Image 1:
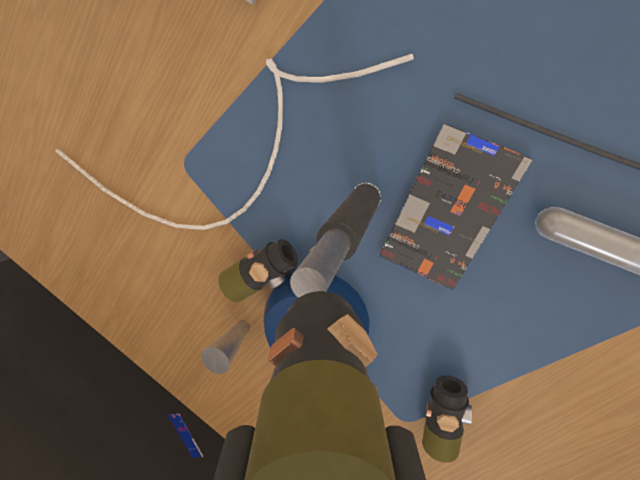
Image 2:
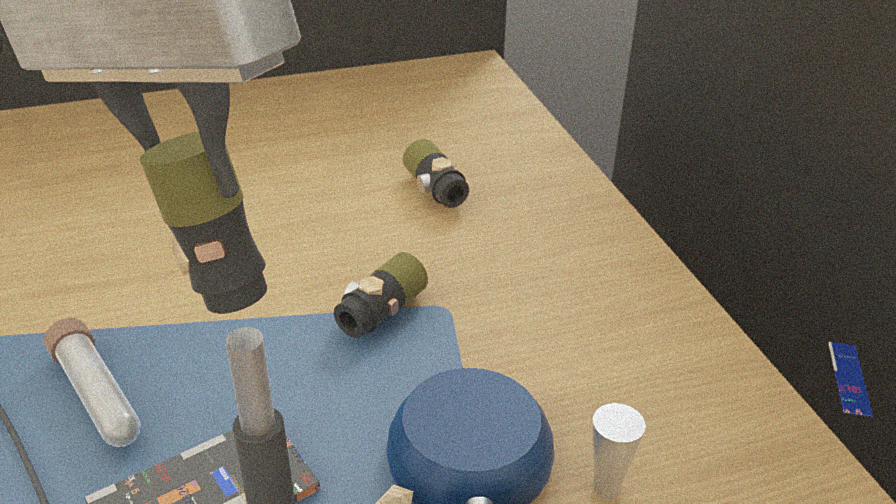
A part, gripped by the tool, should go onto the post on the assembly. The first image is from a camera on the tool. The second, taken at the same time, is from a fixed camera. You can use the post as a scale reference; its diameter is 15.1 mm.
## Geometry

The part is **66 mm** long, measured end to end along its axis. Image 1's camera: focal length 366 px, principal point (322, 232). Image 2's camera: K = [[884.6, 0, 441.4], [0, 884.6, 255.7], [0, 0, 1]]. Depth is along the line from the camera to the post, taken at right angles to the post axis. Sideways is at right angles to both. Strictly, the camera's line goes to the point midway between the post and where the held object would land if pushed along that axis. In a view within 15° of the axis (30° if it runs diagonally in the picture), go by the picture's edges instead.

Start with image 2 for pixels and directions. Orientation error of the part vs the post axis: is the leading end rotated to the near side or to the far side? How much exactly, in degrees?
12° to the near side
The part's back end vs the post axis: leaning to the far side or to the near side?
far side
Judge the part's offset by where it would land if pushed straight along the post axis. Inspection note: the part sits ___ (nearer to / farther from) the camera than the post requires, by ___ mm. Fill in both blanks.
Farther from, 11.5 mm
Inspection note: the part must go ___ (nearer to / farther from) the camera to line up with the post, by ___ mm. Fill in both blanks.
Nearer to, 11.5 mm
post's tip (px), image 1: (308, 284)
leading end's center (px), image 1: (320, 321)
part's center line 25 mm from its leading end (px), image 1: (320, 368)
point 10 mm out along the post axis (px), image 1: (300, 296)
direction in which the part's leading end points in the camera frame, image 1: [0.00, -0.33, 0.94]
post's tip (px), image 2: (244, 339)
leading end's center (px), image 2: (237, 296)
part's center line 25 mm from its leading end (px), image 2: (217, 243)
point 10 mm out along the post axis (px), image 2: (241, 320)
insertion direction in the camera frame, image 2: [-0.01, 0.80, 0.60]
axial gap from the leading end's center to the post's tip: 13.4 mm
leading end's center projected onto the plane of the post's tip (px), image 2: (241, 321)
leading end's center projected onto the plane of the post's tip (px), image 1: (329, 303)
